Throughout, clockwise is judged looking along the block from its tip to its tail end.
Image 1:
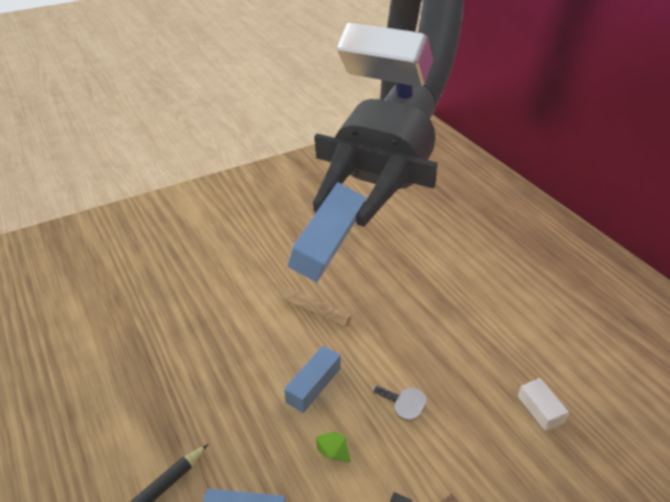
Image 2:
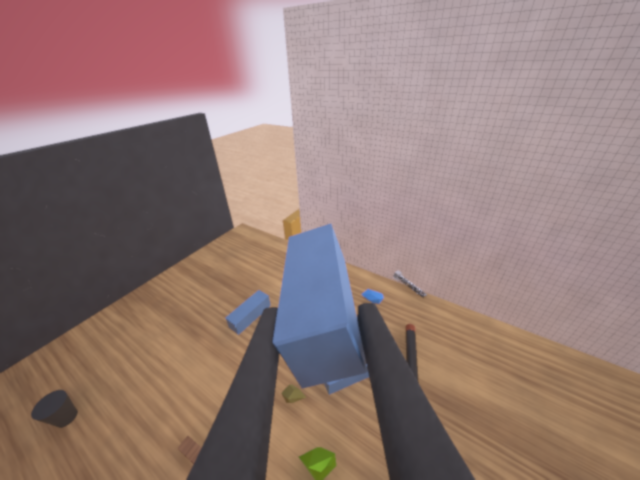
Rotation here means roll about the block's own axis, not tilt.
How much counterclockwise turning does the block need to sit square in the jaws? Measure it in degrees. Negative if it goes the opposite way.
18

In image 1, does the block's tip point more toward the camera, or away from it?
Toward

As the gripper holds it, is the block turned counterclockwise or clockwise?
Clockwise
